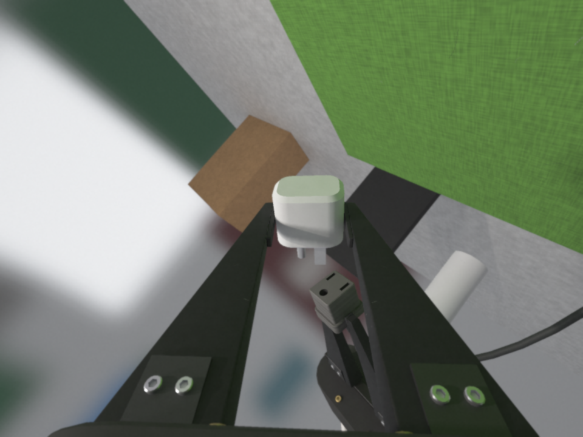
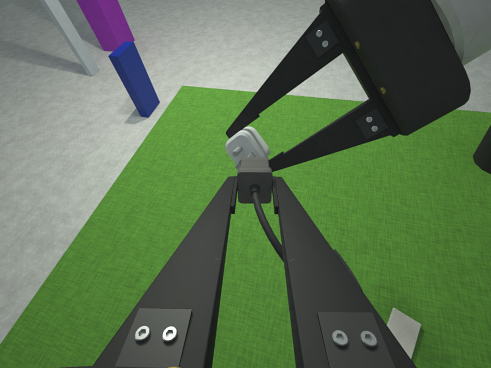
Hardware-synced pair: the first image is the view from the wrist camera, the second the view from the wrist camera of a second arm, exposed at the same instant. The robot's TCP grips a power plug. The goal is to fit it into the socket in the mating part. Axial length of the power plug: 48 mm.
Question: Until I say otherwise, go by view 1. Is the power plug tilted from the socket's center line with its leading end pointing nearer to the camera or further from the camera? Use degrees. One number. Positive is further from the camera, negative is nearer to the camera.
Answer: 6

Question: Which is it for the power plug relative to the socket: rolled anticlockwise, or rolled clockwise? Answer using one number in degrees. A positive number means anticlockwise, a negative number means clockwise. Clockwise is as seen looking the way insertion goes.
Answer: -39

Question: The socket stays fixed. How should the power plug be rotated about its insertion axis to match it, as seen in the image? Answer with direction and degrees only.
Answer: counterclockwise 39 degrees

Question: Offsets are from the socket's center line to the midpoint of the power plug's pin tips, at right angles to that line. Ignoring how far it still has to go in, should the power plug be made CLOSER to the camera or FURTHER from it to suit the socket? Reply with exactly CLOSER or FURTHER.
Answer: CLOSER

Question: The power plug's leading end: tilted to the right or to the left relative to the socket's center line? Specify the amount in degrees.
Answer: 13° left

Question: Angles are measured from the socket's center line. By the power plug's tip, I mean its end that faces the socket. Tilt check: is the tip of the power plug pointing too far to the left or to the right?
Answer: left

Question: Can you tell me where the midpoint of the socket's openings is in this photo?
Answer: (331, 286)

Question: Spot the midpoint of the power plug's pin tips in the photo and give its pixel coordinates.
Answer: (311, 256)

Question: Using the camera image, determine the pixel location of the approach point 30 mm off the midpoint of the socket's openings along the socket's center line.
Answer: (317, 247)

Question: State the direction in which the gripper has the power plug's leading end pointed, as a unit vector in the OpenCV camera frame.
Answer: [0.07, 0.81, 0.58]

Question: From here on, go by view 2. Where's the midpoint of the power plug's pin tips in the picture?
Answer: (239, 159)

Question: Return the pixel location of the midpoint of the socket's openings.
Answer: (254, 170)

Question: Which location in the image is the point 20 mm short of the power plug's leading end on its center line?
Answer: (245, 153)

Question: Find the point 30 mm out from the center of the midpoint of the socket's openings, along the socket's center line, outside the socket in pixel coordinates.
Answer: (254, 152)

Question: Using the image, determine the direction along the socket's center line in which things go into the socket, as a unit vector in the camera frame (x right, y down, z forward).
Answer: [-0.03, 0.53, -0.85]

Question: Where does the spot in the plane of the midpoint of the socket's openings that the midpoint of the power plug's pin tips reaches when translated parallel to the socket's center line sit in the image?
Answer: (238, 170)

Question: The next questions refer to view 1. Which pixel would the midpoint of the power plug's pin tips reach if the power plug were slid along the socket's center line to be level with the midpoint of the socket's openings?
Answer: (319, 277)

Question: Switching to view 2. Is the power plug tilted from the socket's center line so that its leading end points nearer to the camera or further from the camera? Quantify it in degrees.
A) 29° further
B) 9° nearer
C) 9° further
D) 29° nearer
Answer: B

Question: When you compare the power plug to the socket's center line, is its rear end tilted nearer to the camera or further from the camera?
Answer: Further

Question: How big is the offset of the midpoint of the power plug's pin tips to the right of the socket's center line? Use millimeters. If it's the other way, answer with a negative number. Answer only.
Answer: -11.7

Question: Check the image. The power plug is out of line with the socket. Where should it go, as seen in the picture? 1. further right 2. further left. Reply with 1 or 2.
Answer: 1
